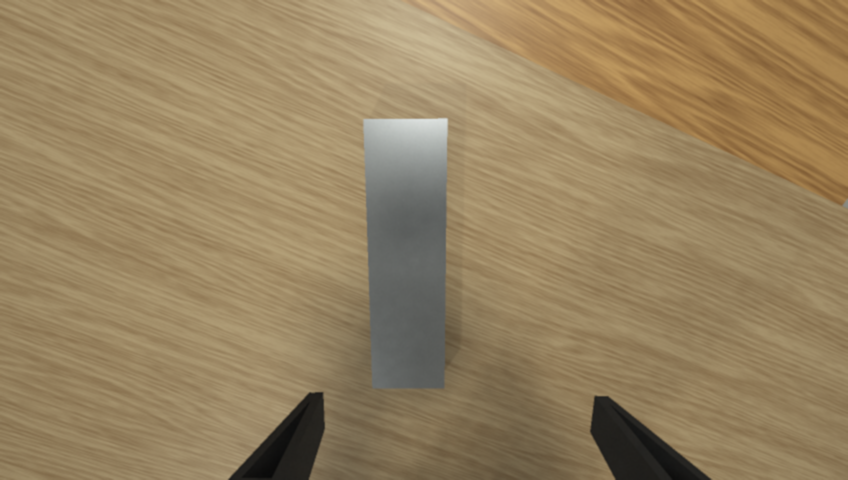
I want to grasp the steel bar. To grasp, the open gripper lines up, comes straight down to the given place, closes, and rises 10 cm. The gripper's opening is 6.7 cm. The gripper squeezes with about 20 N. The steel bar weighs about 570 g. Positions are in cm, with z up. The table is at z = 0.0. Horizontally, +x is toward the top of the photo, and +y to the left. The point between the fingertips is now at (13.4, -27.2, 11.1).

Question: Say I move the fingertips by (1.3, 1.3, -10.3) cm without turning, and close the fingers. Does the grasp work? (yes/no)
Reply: yes
